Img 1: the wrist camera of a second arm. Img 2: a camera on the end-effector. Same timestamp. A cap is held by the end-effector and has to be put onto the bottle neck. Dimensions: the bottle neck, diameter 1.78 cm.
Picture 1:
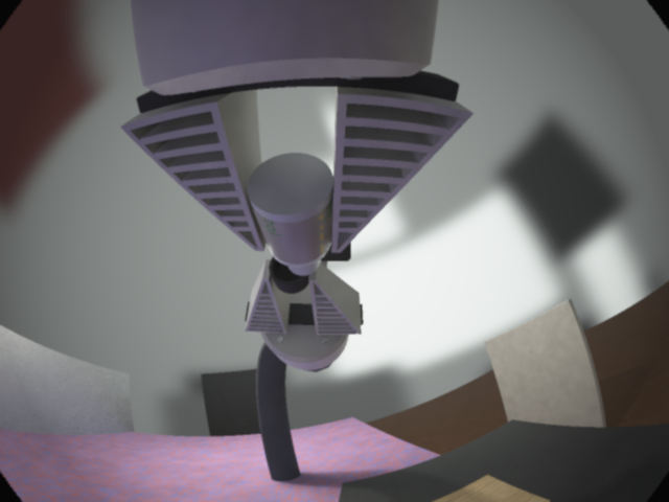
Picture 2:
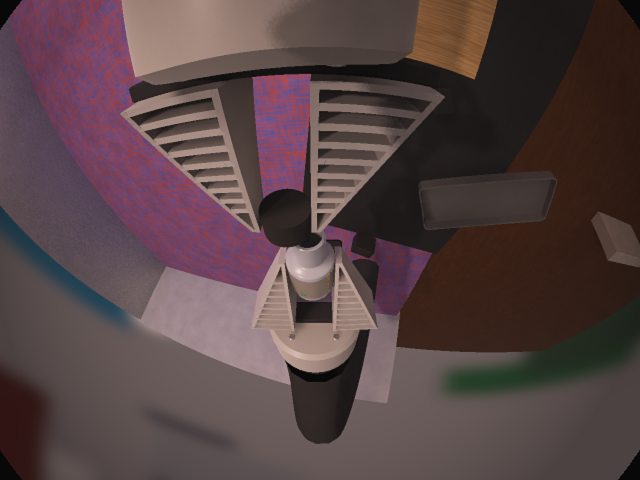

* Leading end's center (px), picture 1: [288, 265]
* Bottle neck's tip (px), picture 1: [303, 260]
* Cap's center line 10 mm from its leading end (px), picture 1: [291, 273]
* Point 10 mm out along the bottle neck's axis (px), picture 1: [305, 268]
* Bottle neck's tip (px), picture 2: [307, 235]
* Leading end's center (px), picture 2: [288, 227]
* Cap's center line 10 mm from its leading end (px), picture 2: [285, 213]
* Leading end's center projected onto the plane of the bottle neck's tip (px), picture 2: [289, 235]
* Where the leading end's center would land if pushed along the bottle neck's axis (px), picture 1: [287, 260]
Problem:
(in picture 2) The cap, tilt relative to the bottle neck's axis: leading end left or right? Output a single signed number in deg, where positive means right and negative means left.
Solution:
-2
